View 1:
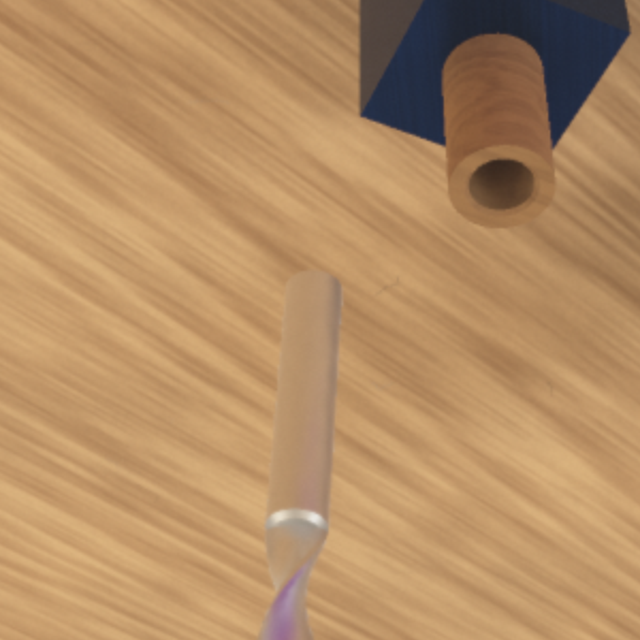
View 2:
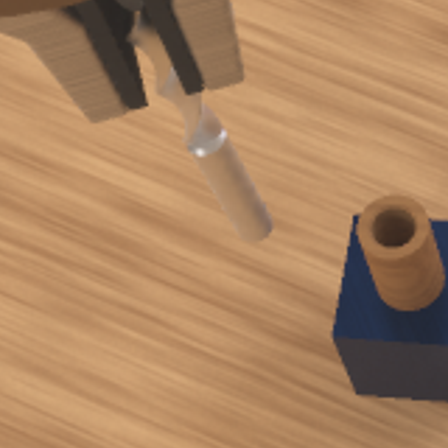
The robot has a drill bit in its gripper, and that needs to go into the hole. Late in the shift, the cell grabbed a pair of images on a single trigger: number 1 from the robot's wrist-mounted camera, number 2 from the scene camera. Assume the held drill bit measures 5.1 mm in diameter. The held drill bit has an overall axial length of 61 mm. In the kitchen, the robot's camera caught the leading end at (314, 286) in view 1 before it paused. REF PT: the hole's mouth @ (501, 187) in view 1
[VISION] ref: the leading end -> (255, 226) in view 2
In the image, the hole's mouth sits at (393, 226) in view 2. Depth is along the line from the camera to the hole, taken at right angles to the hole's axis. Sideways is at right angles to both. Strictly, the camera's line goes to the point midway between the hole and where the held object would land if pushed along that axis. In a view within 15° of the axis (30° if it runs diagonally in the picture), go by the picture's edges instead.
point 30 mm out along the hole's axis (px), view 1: (521, 427)
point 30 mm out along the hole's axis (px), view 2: (358, 120)
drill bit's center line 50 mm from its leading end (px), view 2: (152, 43)
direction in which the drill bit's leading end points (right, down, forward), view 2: [0.06, 0.40, 0.91]
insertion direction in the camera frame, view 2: [0.04, 0.44, 0.90]
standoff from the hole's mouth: 12.5 mm
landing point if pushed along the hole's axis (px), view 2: (274, 267)
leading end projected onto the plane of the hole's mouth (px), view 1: (316, 193)
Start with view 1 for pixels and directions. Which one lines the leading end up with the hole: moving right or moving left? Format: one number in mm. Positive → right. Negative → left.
17.4
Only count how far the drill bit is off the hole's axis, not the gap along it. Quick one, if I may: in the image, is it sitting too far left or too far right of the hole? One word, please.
left
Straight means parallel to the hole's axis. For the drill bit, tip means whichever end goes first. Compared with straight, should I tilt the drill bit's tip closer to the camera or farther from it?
Farther from the camera.
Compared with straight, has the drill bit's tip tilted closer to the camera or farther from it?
Closer to the camera.
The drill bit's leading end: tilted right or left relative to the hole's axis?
right
